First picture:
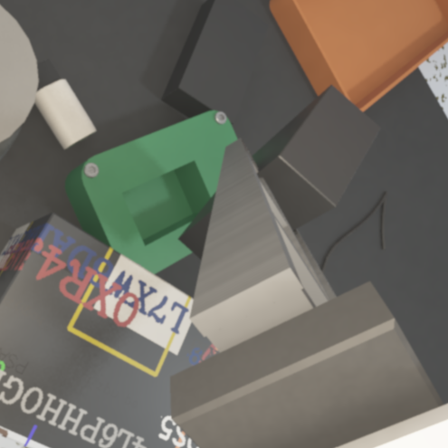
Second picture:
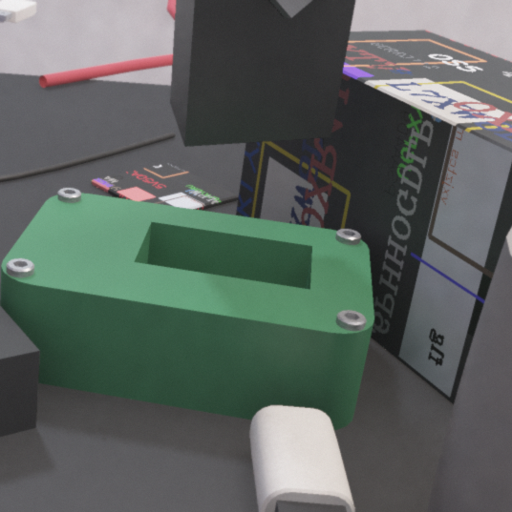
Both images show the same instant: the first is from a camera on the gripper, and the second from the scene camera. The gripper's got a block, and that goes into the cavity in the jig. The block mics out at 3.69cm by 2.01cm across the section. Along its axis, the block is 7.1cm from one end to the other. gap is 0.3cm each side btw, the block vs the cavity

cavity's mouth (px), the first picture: (170, 201)
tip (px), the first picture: (220, 224)
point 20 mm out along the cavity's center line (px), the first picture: (193, 194)
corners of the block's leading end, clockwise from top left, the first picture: (224, 180), (259, 211), (215, 273), (177, 239)
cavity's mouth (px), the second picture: (226, 253)
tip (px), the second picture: (248, 120)
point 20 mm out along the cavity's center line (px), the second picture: (236, 180)
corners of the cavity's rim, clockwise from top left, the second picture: (151, 221), (312, 246), (310, 289), (133, 262)
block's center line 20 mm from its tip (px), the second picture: (257, 49)
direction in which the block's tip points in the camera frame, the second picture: [-0.03, 0.76, 0.65]
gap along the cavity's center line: 3.07 cm
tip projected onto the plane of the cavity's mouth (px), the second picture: (233, 231)
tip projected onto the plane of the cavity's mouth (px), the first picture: (183, 230)

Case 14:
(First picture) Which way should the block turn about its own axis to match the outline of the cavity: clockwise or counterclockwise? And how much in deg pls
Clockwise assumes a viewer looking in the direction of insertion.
20° clockwise

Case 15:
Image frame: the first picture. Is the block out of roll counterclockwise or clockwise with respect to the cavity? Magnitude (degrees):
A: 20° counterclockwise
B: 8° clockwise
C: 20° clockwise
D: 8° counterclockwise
A

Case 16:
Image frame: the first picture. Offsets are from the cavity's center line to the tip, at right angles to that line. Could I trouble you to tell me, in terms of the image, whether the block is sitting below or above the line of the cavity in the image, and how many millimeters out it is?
Below, 14.8 mm

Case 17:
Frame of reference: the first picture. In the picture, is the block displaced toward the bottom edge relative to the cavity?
Yes

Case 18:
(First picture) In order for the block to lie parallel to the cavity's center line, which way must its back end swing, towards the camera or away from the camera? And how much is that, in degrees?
3° away

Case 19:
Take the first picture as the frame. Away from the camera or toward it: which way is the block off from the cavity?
away

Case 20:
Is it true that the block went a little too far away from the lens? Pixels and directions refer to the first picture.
Yes

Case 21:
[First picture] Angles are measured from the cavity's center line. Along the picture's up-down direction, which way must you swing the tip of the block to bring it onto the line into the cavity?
Upward

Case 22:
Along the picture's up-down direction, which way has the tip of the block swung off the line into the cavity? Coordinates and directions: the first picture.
Downward

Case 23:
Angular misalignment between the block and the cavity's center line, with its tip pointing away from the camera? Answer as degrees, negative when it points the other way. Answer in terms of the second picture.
15

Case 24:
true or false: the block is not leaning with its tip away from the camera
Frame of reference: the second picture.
false
